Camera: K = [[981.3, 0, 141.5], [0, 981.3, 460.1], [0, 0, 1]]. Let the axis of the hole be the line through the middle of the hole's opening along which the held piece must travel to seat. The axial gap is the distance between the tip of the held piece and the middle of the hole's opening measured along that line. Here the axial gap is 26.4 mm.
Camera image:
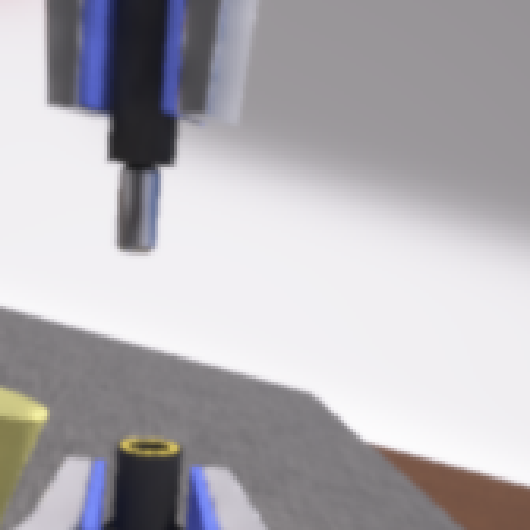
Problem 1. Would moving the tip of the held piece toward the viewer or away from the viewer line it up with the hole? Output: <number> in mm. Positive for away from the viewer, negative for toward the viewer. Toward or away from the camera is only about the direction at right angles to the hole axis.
2

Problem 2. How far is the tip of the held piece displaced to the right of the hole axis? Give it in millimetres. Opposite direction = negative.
-4

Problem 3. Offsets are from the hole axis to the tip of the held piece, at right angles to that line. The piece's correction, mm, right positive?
4 mm

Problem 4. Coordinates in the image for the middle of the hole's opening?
(149, 446)

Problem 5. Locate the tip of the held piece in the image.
(134, 252)

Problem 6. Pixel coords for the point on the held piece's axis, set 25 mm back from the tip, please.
(148, 46)

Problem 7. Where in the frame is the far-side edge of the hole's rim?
(149, 440)

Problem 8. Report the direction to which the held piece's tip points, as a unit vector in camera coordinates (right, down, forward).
[-0.07, 0.96, 0.27]

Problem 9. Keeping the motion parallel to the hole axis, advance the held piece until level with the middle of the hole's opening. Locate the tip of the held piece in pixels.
(122, 448)

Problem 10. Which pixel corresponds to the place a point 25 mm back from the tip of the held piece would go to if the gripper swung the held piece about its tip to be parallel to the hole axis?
(148, 46)

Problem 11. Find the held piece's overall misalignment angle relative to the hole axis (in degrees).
0°
